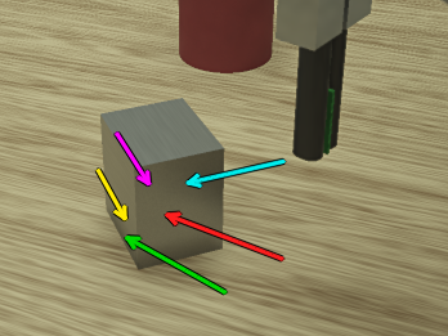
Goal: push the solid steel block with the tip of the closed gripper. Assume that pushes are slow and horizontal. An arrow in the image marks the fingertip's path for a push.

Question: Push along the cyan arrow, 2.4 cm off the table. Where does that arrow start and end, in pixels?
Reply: From (283, 161) to (188, 182)

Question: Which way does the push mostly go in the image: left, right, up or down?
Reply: left

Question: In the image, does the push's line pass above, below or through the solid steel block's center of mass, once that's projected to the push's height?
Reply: Through it

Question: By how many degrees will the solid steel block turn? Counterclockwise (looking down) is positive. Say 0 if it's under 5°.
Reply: 0
